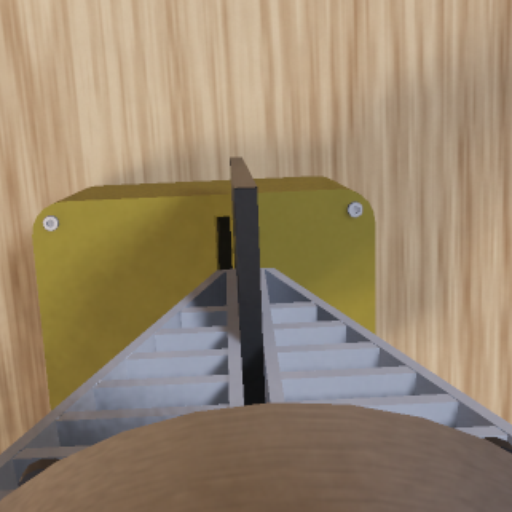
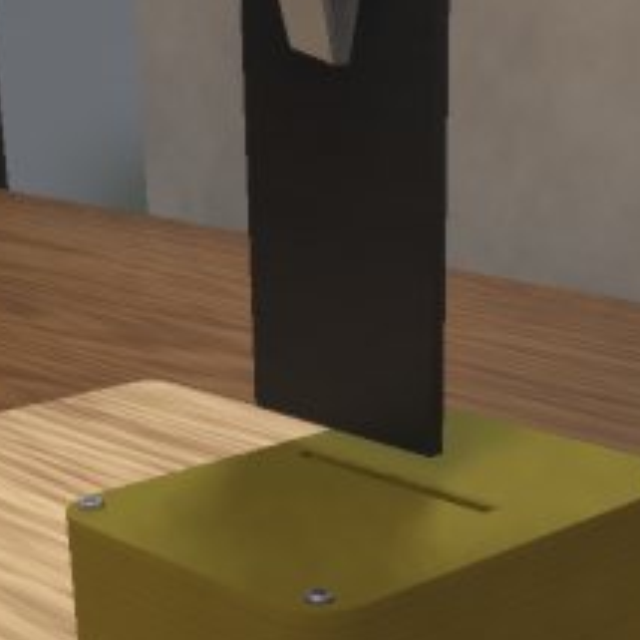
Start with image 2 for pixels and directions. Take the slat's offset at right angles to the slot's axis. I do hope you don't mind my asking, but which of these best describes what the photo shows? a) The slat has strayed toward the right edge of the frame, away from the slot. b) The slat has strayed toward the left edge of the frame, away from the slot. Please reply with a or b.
b
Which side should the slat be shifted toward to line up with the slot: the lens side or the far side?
the lens side
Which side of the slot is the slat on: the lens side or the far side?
the far side
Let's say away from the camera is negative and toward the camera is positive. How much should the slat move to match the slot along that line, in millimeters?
+14.2 mm
